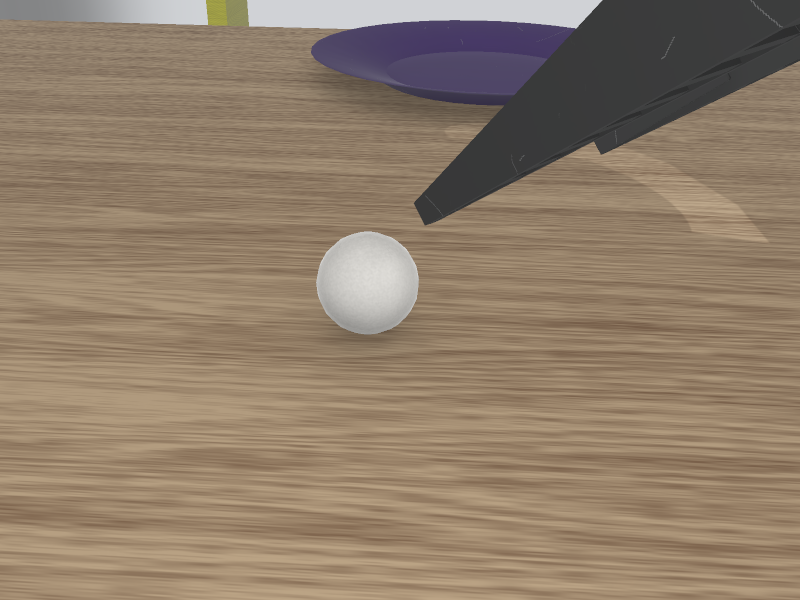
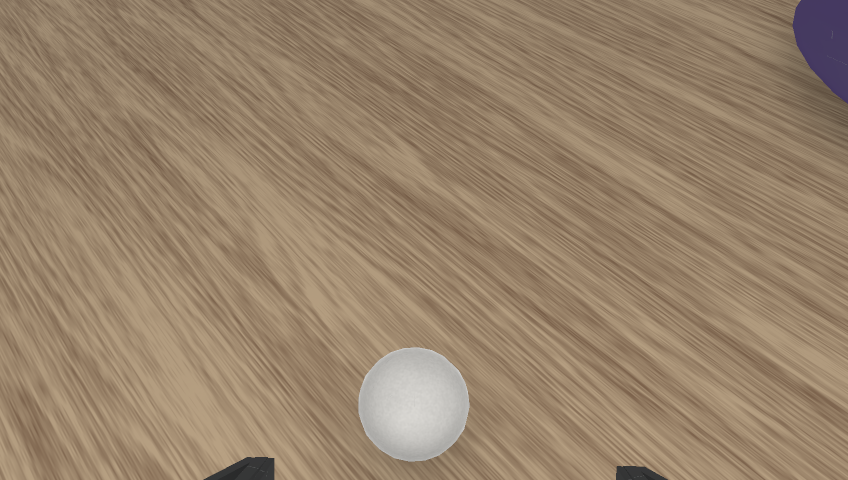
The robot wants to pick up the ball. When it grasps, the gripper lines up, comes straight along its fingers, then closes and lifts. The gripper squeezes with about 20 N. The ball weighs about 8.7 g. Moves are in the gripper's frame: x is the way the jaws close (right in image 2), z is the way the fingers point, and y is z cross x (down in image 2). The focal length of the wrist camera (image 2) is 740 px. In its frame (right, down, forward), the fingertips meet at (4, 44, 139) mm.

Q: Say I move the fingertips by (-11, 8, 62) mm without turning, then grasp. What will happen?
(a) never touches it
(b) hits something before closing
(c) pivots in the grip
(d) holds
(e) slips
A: d
